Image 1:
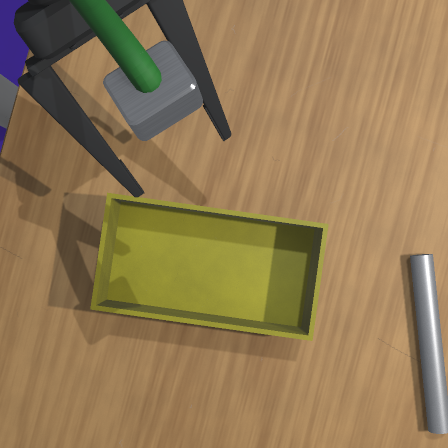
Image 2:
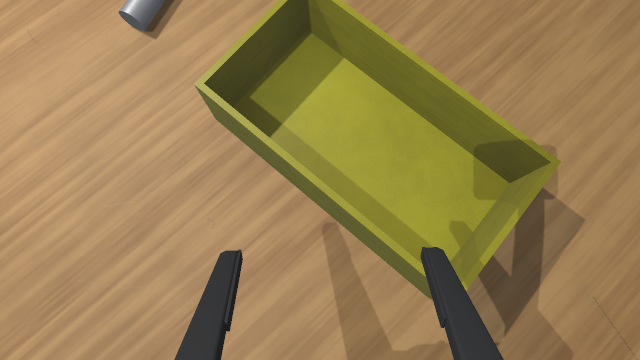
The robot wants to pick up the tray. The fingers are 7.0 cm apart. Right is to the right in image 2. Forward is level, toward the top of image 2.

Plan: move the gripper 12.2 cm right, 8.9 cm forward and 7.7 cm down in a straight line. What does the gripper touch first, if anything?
The tray
